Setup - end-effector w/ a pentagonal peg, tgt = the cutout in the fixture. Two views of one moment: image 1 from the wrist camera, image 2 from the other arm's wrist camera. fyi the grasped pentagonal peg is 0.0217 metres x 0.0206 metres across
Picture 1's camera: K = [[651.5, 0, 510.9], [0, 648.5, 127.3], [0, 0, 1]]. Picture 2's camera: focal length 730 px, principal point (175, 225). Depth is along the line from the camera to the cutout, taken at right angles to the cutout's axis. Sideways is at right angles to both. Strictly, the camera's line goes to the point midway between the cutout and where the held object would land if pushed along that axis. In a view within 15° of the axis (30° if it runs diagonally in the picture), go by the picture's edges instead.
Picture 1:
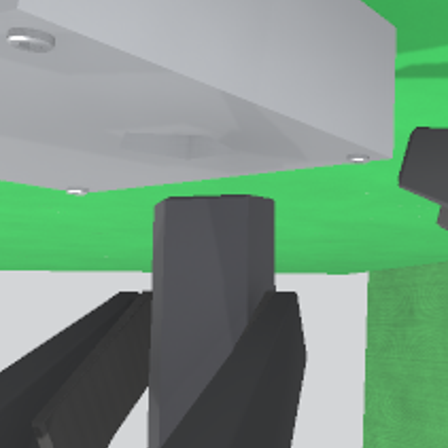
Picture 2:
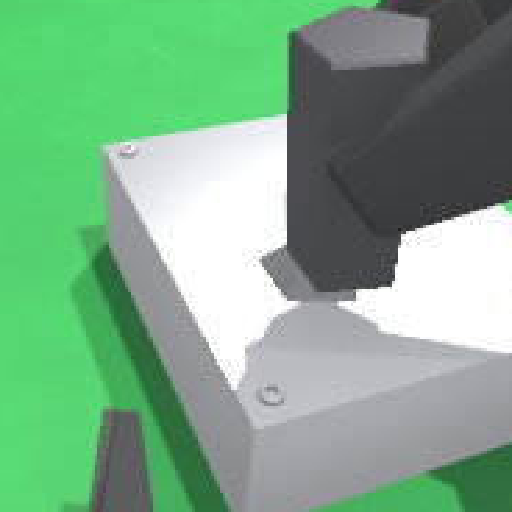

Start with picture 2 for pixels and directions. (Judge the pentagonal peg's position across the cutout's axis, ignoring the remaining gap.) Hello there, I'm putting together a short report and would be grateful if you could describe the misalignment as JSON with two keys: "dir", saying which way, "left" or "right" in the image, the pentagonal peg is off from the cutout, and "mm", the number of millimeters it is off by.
{"dir": "right", "mm": 5.8}
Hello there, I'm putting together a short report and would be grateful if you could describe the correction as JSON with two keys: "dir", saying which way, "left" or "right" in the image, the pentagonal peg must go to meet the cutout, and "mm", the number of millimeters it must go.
{"dir": "left", "mm": 5.8}
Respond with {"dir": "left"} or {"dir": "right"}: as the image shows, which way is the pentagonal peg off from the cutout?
{"dir": "right"}
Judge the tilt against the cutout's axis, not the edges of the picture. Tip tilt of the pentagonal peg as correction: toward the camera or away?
As correction, the tip should be tilted 4° toward the camera.
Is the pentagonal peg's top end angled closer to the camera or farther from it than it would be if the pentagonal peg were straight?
It's angled closer to the camera.
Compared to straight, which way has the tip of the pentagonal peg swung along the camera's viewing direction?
Away from the camera
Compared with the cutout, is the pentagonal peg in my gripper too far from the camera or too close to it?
It's too close to the camera.
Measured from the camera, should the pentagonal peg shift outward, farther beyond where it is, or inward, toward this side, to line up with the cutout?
Outward
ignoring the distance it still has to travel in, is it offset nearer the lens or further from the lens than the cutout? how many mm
nearer the lens, 8.5 mm
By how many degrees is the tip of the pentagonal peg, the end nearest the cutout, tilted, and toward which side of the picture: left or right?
5° to the right
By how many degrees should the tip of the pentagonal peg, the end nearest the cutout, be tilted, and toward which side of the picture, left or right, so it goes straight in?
5° to the left
